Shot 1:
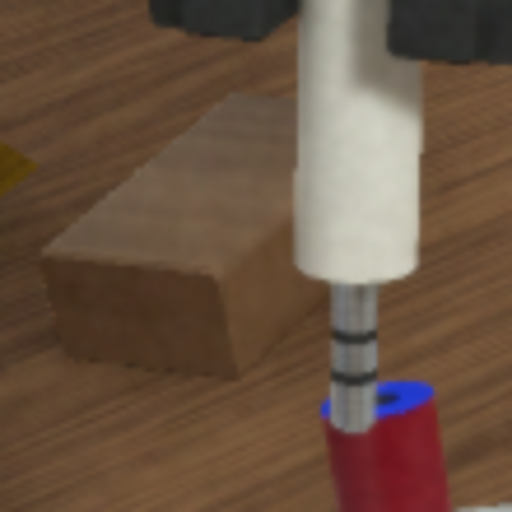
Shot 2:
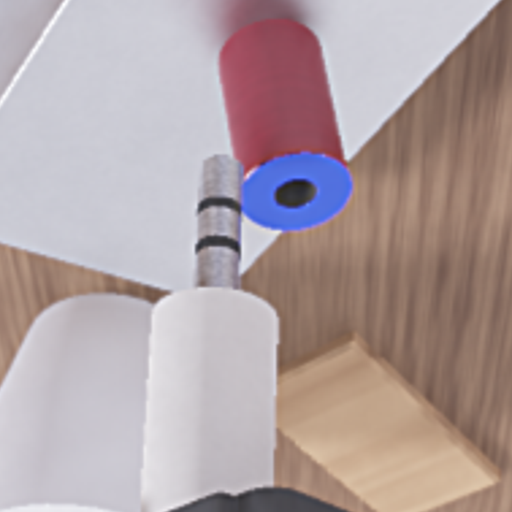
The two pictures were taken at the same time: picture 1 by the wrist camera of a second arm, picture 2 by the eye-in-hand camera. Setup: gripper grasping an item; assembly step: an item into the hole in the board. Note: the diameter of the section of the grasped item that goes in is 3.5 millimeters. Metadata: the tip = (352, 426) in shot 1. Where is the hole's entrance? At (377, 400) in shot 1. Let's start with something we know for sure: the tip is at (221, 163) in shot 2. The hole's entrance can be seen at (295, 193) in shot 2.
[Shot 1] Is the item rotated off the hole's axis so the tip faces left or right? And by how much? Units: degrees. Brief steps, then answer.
Tip at (352, 426)
30 mm back along its center line: (360, 68)
If it were straight, that would be at (294, 63)
The difference has a component of 64.6 px right
At about 13.03 px/mm, that's 64.6 / 13.03 = 5.0 mm
Its back end leans asin(5.0 / 30) = 10° that way, so its tip points left
Answer: left, 10°
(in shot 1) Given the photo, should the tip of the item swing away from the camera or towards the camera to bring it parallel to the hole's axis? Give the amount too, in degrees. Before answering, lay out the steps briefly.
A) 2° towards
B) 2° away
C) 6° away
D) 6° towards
If it were straight, the item would be seen about 73° from end-on
It's seen about 67° from end-on
Its back end leans 73 - 67 = 6° towards the camera, so its tip points away from the camera
Answer: D
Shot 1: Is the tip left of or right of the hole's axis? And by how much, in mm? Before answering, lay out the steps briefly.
Tip at (352, 426), hole at (377, 400)
Gap along the axis ≈ 0.4 mm
Pushed straight in, it lands at (353, 431)
Its miss has a component of 28.2 px left
Scale that way ≈ 12.51 px/mm
Offset = 28.2 / 12.51 = 2.3 mm
Answer: left, 2.3 mm
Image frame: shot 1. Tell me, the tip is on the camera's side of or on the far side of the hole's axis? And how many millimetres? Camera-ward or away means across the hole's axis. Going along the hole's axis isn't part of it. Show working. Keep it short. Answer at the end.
Shot 1: tip at (352, 426), hole at (377, 400)
Shot 2: tip at (221, 163), hole at (295, 193)
Let g be the gap along the axis, d the offset away from shot 1's camera, and s the offset to the right in shot 1
s ≈ -2.3 mm
In shot 1 it looks -1.7 mm out along the axis: 0.96 g + 0.28 d = -1.7
In shot 2 it looks -5.3 mm across the axis (right is positive): 0.86 d - 0.51 s = -5.3
Solving: g = 0.4 mm, d = -7.5 mm
Answer: camera's side, 7.5 mm
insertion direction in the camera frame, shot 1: [0.11, 0.97, 0.22]
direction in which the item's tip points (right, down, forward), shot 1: [-0.07, 0.96, 0.28]
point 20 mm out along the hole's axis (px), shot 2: (334, 396)
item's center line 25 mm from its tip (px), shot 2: (209, 452)
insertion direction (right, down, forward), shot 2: [-0.14, -0.88, 0.45]
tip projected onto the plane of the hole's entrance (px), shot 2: (221, 159)
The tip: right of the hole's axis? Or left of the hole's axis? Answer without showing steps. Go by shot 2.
left
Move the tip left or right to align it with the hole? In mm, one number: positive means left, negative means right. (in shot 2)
-5.4
